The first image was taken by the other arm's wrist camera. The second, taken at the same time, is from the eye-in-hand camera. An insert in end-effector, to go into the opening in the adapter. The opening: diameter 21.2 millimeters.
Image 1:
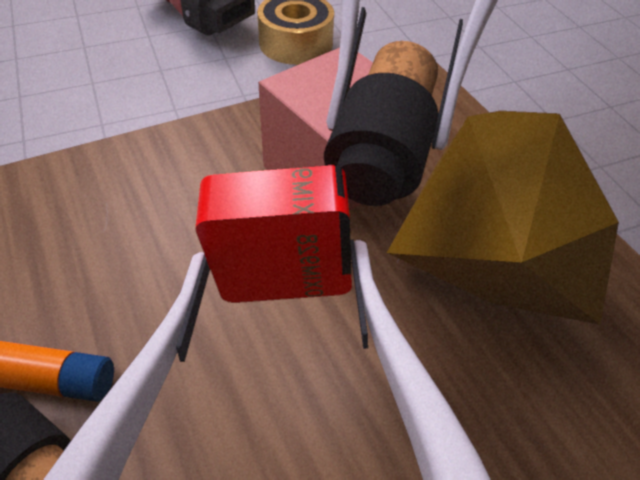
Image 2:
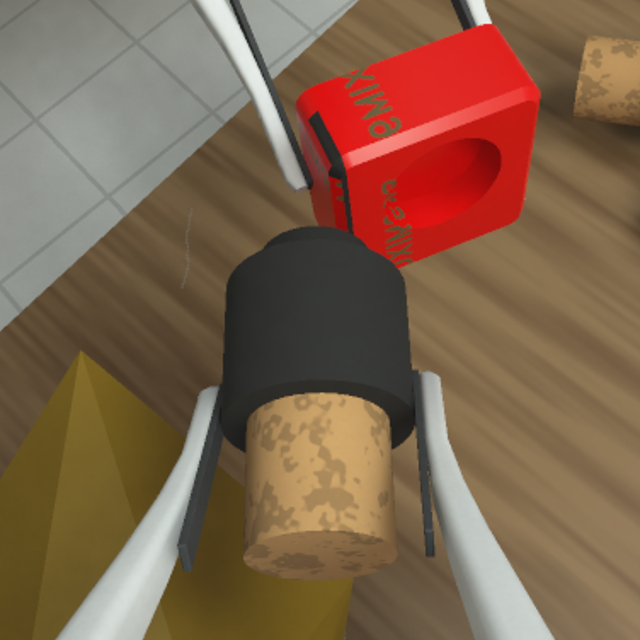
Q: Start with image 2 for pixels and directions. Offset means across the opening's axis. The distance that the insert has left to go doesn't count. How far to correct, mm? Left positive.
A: -24 mm
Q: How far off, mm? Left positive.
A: 24 mm
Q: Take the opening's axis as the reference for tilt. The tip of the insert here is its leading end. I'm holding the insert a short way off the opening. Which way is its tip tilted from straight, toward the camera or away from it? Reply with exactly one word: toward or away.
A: away
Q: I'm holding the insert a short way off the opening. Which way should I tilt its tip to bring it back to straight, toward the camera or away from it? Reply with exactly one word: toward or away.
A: toward
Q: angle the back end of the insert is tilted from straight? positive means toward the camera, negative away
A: +8°
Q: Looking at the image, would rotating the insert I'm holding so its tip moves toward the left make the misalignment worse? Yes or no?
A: No
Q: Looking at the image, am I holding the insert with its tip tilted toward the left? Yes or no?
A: No
